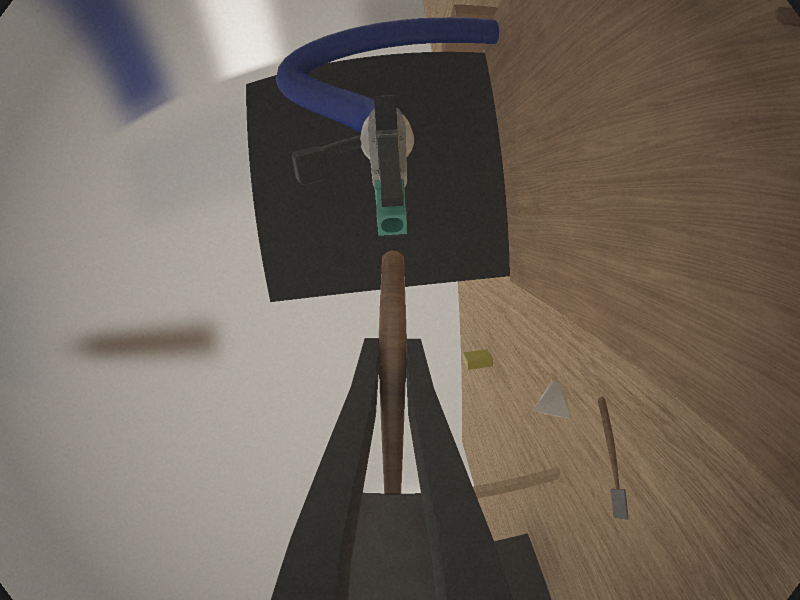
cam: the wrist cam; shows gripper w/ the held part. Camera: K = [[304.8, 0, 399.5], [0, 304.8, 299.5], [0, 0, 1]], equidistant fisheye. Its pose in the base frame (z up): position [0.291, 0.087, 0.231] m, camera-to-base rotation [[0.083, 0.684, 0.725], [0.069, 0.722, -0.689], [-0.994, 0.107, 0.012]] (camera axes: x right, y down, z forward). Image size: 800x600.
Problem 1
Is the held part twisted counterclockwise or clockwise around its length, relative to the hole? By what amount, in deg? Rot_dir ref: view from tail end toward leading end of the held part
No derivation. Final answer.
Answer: Clockwise, 6°
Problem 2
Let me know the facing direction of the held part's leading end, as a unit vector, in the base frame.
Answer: [0.01, -1.00, -0.06]
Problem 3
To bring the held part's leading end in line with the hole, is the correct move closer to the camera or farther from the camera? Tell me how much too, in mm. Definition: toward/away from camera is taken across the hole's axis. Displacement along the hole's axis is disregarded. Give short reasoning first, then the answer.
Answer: Leading end at [393, 254], hole at [392, 225]
Gap along the axis ≈ 27.8 mm
Pushed straight in, it lands at [391, 227]
Its miss has a component of 1.7 px farther from the camera
Scale that way ≈ 1.35 px/mm
Offset = 1.7 / 1.35 = 1.3 mm
Answer: Closer, 1.3 mm
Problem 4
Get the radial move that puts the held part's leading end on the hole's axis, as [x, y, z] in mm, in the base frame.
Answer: [-1.3, 0.0, -0.8]
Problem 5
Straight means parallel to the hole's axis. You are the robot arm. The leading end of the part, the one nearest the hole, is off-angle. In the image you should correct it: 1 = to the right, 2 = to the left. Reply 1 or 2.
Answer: 2
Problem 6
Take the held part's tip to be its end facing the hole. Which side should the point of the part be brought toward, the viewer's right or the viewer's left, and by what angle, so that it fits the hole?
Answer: The viewer's left, 3°
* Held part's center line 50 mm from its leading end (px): [392, 325]
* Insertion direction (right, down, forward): [-0.06, -0.72, 0.69]
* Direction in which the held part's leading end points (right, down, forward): [-0.01, -0.72, 0.70]
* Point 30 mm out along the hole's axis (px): [394, 254]
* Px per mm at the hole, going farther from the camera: 1.4
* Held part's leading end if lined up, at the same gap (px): [394, 252]
